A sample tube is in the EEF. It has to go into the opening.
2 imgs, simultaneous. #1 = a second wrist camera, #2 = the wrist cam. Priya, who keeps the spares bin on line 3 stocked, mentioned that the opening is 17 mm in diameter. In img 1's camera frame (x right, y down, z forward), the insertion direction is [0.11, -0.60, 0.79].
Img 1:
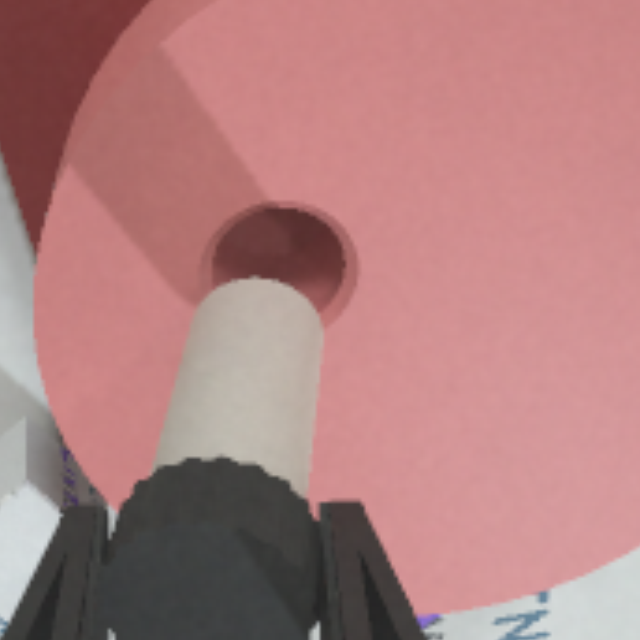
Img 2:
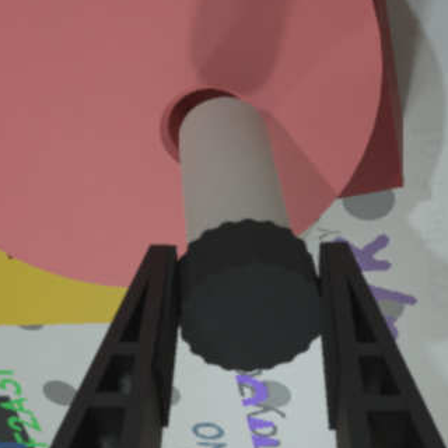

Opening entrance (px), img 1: [278, 275]
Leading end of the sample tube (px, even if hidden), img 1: [256, 334]
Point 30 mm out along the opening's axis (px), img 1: [287, 402]
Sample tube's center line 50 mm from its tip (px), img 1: [207, 598]
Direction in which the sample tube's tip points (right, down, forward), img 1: [0.21, -0.60, 0.77]
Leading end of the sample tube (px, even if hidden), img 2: [222, 134]
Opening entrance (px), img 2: [210, 130]
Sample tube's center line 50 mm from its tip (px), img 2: [250, 313]
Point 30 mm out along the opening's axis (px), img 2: [202, 219]
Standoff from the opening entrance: 8 mm
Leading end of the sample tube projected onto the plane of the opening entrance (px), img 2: [223, 113]
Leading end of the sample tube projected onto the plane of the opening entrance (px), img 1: [255, 302]

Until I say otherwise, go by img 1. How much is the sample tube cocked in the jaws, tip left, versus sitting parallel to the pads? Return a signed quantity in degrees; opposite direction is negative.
-6

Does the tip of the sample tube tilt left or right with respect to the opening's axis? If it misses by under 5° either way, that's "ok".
Right

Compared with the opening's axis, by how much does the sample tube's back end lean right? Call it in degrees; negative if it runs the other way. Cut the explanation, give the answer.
-6

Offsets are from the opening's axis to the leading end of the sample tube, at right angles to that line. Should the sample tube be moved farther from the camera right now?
No

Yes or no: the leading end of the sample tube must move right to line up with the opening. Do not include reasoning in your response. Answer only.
Yes

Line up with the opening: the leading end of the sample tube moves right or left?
Right
